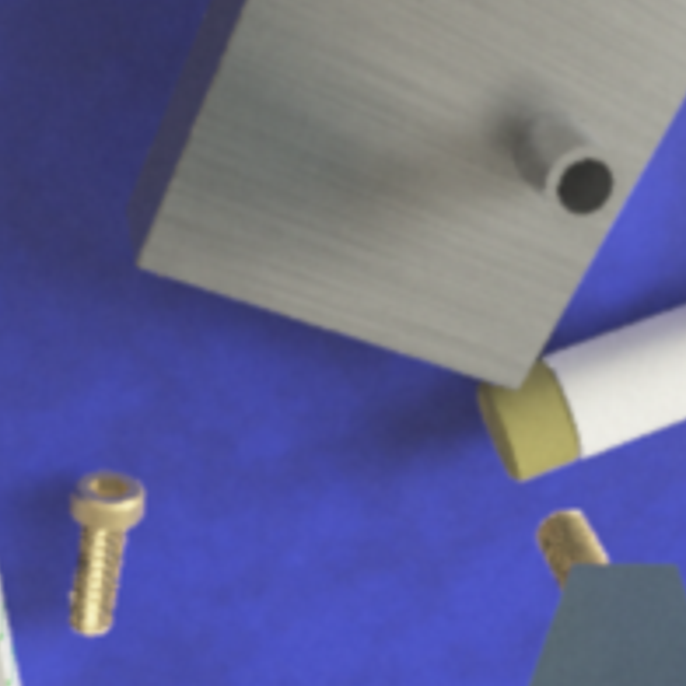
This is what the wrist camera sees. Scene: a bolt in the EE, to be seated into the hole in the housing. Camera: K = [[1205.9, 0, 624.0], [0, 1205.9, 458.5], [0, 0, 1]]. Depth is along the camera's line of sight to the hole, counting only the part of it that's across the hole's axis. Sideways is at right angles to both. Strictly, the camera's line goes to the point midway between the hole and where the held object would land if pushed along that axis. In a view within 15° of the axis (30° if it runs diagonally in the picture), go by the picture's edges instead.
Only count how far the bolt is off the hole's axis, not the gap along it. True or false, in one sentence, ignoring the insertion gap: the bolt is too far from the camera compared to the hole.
True, it is too far from the camera.
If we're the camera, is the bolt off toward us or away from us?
away from us
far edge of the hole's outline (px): (599, 209)
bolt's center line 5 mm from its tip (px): (575, 558)
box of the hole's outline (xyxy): [557, 157, 613, 215]
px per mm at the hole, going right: 8.4
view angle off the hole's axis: 31 degrees
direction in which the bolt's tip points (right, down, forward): [-0.36, -0.57, 0.74]
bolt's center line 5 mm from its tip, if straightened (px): (576, 557)
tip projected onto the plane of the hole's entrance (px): (485, 396)
